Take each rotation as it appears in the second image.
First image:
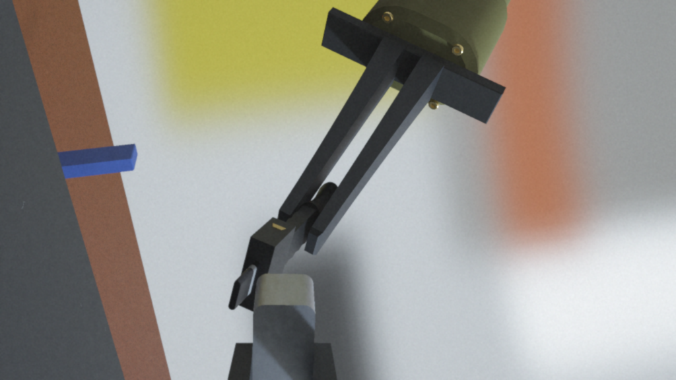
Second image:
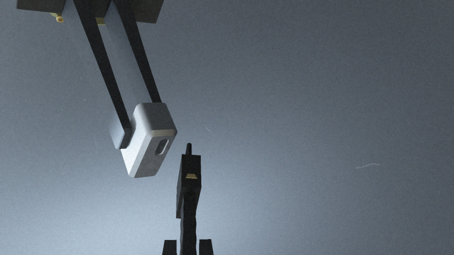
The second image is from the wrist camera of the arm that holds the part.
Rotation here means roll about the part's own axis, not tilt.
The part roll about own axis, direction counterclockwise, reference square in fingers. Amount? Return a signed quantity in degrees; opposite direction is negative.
-6.1
